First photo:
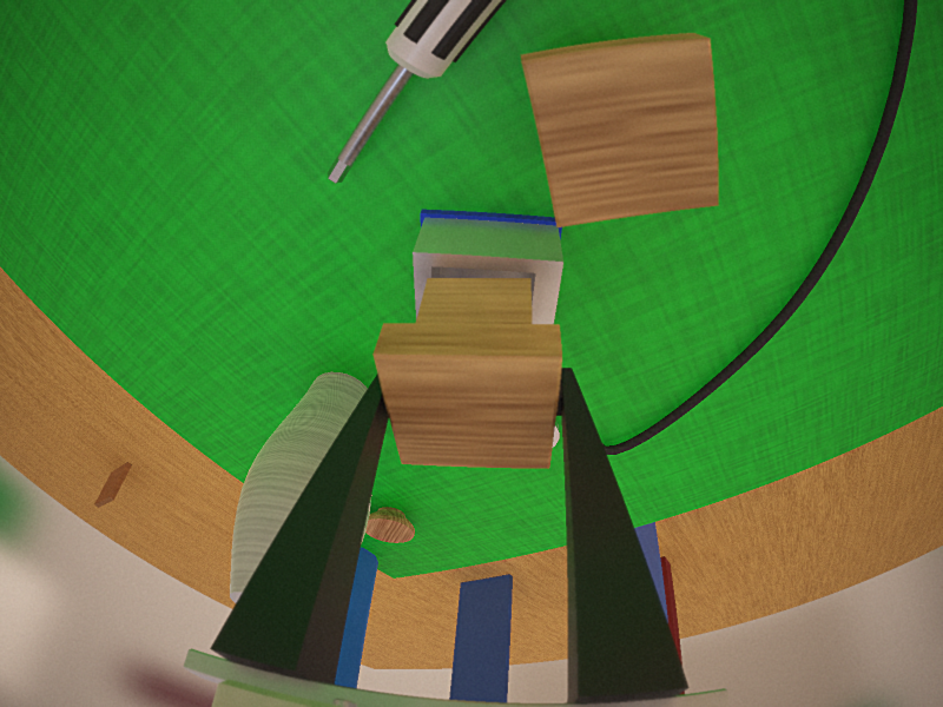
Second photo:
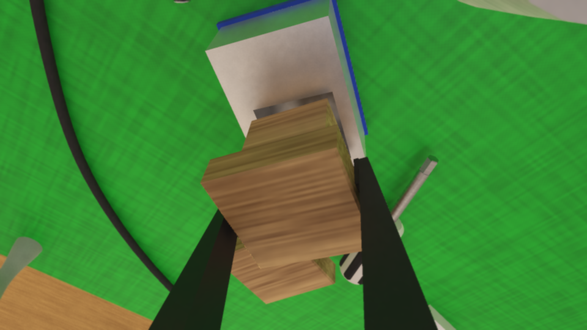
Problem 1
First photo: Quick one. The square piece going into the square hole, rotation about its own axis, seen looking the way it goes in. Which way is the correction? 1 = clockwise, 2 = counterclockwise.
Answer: 1
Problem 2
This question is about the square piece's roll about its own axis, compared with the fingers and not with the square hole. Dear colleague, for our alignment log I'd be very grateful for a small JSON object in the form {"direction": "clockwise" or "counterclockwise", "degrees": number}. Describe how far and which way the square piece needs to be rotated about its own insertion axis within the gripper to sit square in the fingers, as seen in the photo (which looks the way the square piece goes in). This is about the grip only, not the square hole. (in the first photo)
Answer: {"direction": "counterclockwise", "degrees": 2.1}
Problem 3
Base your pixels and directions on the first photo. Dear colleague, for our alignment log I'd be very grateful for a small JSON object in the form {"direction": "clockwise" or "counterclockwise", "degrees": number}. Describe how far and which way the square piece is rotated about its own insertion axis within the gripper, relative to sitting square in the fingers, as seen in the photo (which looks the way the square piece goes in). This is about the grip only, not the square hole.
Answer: {"direction": "clockwise", "degrees": 2.1}
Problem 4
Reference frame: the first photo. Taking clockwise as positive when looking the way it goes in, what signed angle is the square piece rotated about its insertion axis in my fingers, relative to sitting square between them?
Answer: 2.1°
